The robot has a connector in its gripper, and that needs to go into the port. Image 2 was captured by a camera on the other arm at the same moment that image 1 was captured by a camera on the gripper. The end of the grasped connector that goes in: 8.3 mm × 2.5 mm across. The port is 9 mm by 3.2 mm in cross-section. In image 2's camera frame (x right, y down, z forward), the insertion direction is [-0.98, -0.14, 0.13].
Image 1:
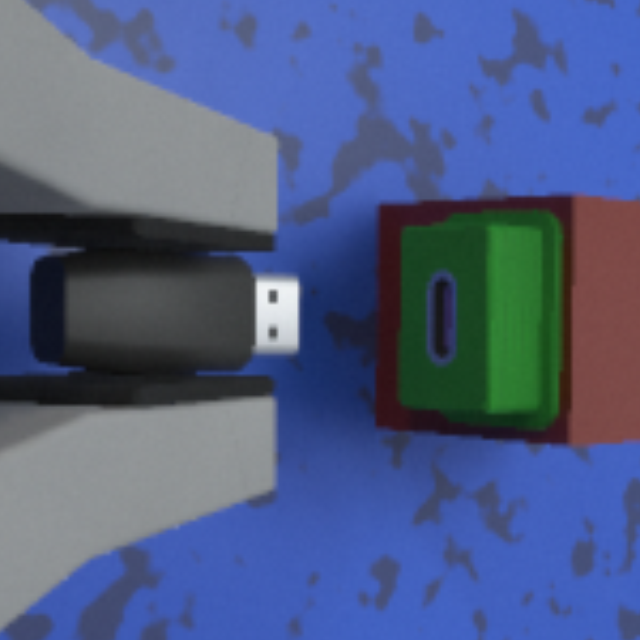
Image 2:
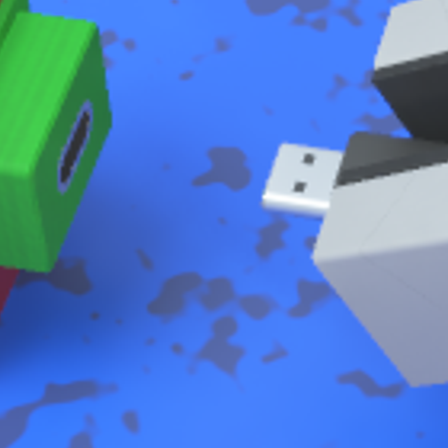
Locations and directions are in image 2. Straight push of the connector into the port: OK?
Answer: Yes. It's lined up and straight, so push it straight in.
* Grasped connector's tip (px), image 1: [293, 315]
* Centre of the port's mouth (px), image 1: [442, 317]
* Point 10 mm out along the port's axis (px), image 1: [371, 316]
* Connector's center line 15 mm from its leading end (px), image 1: [159, 312]
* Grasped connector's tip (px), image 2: [271, 176]
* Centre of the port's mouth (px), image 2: [74, 146]
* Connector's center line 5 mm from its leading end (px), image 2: [322, 184]
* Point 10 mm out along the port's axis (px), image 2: [173, 161]
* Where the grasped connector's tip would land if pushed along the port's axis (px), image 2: [74, 146]
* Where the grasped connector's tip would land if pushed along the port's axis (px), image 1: [441, 318]
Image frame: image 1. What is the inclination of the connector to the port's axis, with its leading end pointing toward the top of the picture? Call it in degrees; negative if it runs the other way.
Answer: 0
